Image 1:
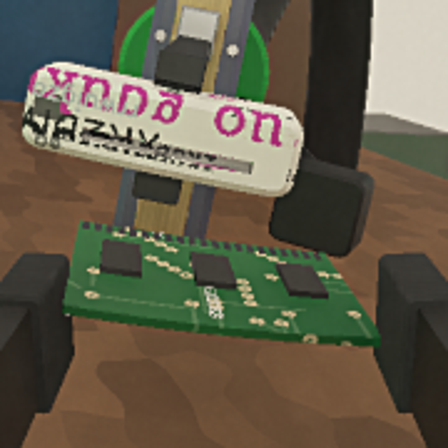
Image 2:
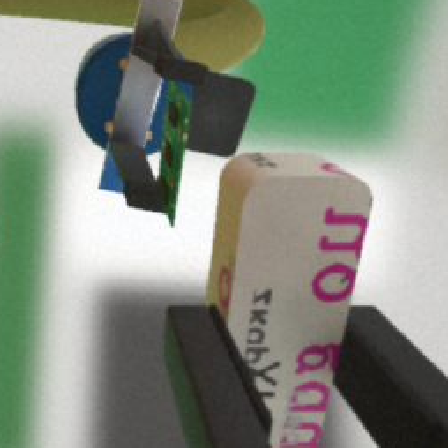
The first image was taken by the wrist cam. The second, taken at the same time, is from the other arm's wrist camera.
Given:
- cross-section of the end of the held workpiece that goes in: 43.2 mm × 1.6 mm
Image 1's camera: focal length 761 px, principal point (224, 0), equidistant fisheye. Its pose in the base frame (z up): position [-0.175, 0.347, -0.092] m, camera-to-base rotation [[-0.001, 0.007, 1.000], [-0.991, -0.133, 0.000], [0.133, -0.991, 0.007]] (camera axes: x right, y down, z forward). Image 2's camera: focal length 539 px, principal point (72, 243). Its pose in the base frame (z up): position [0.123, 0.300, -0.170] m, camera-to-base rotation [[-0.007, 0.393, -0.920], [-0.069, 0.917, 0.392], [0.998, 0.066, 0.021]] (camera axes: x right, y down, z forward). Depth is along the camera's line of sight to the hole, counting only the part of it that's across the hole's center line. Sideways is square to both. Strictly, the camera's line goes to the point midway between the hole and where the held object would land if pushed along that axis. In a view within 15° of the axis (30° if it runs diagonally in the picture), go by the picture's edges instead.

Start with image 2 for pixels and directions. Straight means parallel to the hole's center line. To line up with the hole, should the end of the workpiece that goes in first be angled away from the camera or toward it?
toward
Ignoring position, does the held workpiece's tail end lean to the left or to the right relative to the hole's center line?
right
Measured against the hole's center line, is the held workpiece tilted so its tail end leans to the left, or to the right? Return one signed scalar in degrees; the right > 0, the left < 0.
3
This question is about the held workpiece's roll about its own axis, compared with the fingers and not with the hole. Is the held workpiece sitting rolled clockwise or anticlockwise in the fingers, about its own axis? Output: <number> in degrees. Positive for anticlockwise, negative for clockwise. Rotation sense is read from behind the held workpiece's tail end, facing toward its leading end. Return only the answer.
-10
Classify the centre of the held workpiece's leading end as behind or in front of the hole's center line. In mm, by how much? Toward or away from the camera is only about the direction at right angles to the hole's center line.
in front, 9.9 mm
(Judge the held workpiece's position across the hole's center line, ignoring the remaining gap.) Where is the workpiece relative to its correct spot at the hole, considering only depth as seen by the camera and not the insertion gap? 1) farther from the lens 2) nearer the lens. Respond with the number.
2
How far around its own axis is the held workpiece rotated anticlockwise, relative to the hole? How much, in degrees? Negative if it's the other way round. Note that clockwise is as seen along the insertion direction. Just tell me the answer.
1
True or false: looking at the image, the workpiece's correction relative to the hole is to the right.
False
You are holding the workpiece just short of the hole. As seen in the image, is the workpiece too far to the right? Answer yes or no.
Yes
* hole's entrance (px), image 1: (166, 151)
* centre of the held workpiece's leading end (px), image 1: (203, 243)
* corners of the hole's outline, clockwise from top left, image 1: (83, 127), (252, 163), (250, 174), (81, 138)
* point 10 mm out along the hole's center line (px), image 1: (163, 159)
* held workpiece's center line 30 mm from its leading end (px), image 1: (224, 317)
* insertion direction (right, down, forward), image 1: [0.00, 0.00, 1.00]
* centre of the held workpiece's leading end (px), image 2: (180, 170)
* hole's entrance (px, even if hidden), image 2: (233, 301)
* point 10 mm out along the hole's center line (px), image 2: (222, 281)
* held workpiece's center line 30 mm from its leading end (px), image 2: (165, 139)
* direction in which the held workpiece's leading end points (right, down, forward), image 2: [0.01, 0.50, -0.86]
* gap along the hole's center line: 66.4 mm
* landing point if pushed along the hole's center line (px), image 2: (238, 253)
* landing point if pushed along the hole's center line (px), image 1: (210, 162)
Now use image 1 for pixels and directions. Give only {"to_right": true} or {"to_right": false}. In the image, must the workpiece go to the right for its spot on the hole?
{"to_right": false}
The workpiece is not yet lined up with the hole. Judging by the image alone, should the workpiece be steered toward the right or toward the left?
Toward the left
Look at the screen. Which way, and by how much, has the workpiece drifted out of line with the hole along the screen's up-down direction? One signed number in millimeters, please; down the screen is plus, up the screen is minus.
+2.8 mm
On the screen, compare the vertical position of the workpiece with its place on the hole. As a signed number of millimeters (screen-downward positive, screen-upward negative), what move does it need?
-2.8 mm
